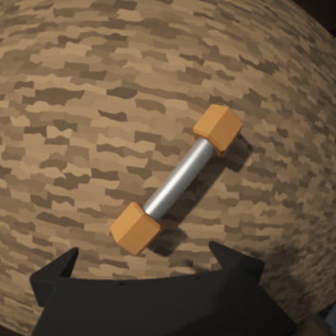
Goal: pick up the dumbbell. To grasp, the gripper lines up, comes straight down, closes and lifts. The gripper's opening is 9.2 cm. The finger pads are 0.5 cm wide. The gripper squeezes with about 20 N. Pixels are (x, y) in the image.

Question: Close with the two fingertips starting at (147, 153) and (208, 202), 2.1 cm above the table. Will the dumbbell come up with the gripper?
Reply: Yes.
